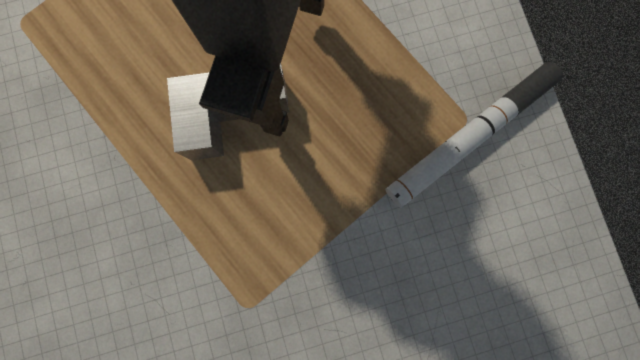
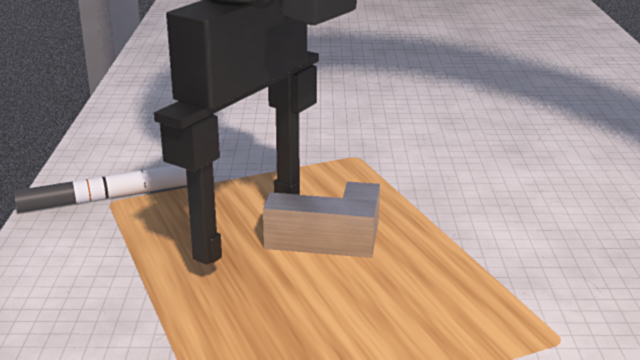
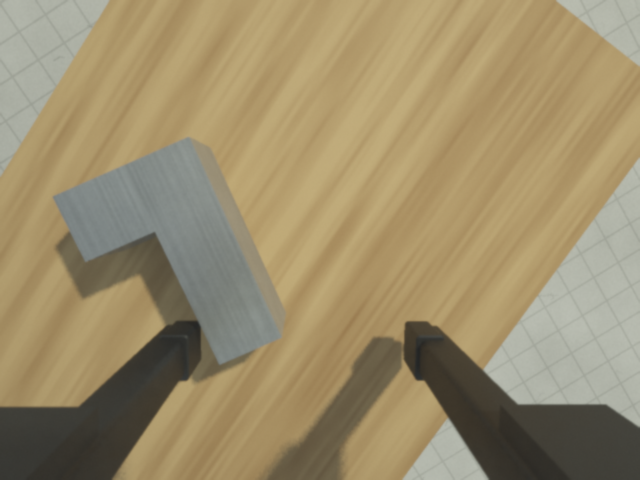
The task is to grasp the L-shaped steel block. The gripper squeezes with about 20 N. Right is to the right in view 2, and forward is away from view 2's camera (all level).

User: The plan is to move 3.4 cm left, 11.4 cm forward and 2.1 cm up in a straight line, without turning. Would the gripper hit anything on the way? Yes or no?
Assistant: No
